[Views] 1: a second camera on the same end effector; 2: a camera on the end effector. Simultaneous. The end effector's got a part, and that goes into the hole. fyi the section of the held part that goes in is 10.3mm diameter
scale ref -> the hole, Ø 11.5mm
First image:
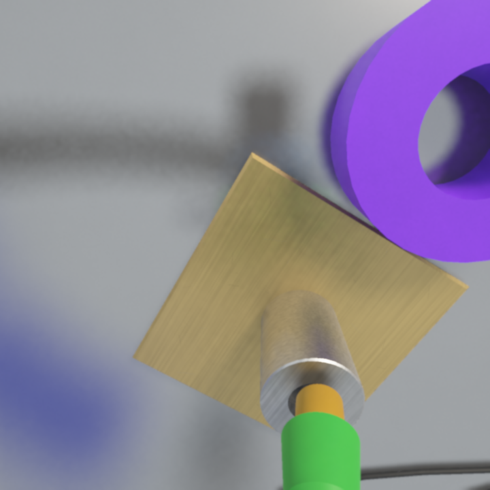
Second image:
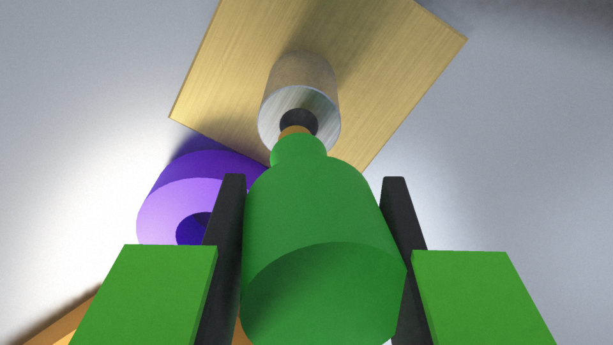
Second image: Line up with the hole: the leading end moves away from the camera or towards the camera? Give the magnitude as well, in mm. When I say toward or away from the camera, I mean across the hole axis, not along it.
towards, 3.4 mm
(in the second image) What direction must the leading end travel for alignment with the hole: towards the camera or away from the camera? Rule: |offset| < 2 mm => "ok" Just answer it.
towards
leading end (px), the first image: (319, 401)
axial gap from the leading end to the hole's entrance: 3.0 mm
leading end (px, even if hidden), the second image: (295, 141)
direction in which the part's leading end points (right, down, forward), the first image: [0.18, -0.35, 0.92]
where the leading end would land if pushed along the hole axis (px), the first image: (317, 392)
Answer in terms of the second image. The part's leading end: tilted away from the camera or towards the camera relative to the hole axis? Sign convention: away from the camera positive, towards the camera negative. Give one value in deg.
2
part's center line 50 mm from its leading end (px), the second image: (318, 260)
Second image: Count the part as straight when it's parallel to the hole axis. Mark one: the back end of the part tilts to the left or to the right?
right
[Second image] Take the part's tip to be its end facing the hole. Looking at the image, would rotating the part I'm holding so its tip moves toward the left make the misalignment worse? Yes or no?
Yes
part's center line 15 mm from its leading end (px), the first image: (320, 461)
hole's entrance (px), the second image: (298, 126)
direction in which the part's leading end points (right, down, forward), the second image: [-0.11, -0.51, 0.85]
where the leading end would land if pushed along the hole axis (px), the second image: (295, 136)
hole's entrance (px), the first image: (312, 403)
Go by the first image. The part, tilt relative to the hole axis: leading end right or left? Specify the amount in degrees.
right, 8°
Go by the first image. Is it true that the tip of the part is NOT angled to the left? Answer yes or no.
yes
